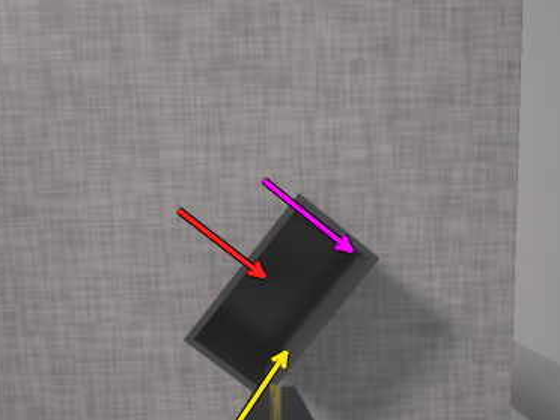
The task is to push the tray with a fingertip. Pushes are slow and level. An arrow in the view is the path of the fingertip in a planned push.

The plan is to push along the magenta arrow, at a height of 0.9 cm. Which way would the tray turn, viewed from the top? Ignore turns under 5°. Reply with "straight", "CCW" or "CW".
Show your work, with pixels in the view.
The push goes from [265, 181] to [350, 249].
In the view, it goes mostly right.
The center of mass is at [280, 289].
The push's line passes above the center of mass.
Pushing right, above the center of mass, turns it clockwise.
Answer: CW
